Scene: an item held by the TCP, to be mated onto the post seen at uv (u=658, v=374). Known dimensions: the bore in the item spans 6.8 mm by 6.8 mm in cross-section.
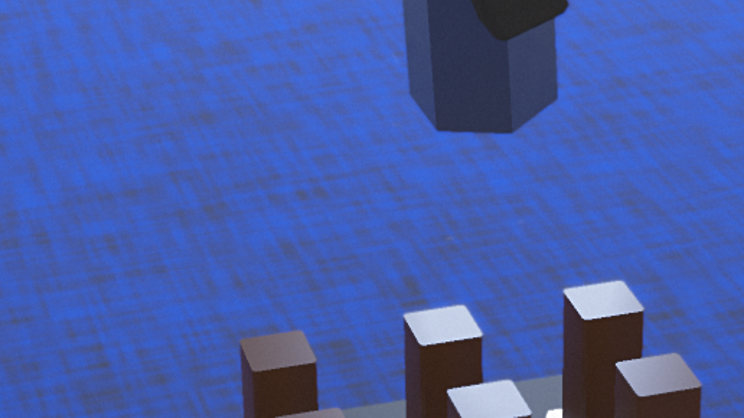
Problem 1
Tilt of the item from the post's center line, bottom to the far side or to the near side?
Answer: Far side

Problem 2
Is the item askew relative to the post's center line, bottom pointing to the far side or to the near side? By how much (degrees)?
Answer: Far side, 7.5 deg

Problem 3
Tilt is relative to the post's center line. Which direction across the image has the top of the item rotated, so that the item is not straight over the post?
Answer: Left

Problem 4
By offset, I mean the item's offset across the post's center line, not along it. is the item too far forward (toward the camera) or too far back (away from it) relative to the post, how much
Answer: too far back, 8.3 mm

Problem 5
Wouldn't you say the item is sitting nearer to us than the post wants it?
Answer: No

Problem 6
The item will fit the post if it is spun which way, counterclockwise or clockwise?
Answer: counterclockwise

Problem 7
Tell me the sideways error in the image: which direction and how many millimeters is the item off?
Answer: Left, 16.5 mm
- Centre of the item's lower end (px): (483, 99)
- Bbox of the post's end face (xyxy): [614, 352, 703, 397]
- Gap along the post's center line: 24.3 mm
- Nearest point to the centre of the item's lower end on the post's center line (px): (665, 140)
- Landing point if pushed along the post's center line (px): (484, 325)
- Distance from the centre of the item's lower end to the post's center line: 18.5 mm
